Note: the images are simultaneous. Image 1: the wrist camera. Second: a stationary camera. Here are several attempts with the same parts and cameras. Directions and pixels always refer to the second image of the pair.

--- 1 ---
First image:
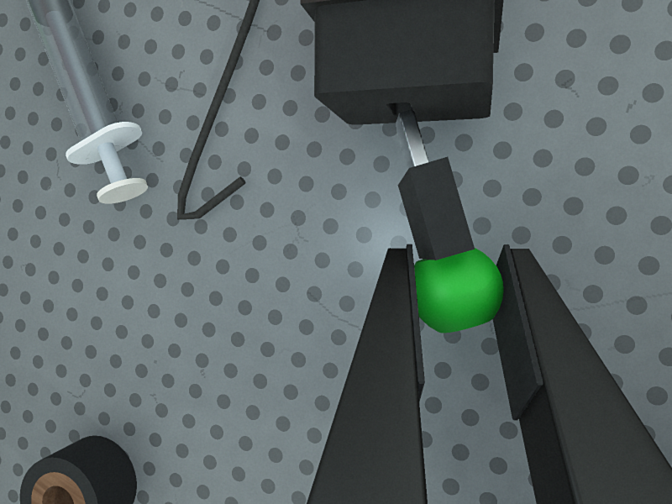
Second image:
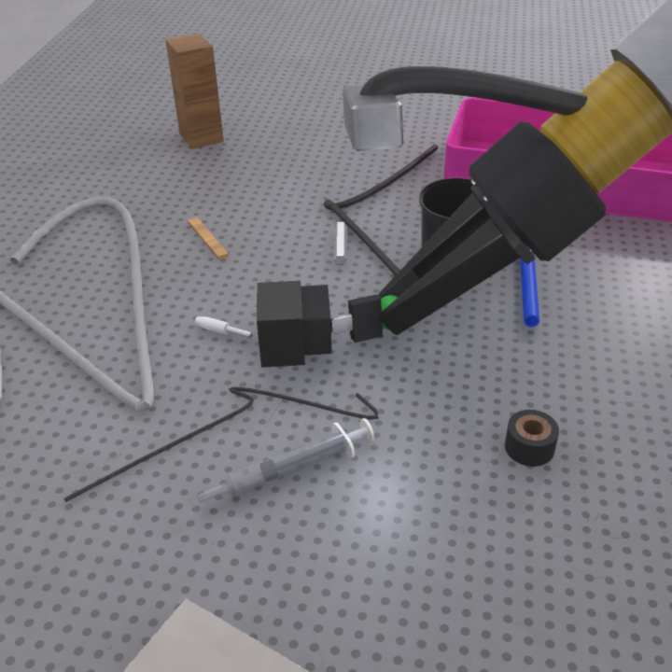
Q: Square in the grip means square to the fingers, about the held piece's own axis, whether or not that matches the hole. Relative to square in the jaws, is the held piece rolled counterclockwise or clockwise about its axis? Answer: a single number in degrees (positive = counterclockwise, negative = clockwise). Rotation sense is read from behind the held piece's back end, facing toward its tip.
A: 0

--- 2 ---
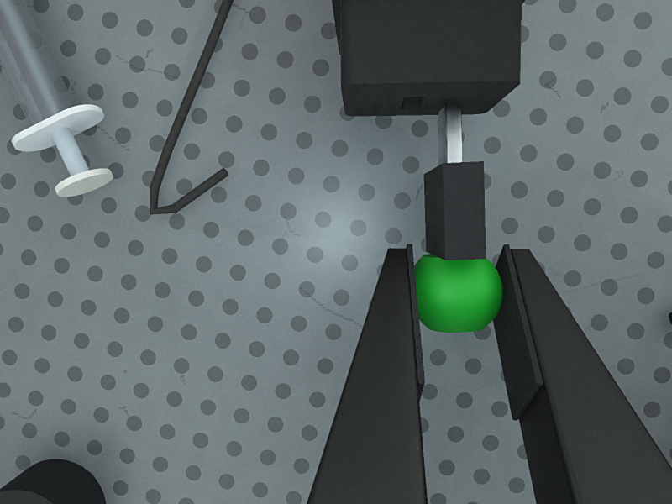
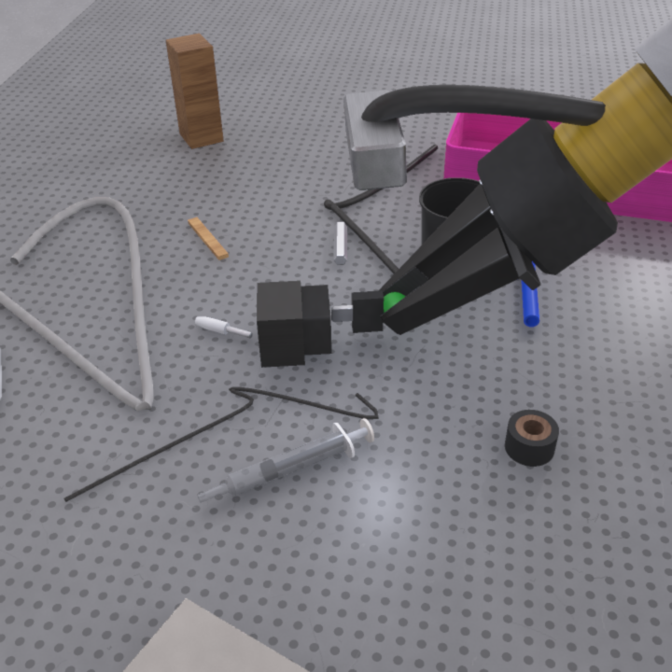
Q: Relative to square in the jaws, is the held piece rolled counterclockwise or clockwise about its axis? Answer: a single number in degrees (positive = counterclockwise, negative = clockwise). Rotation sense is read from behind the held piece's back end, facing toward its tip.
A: 0
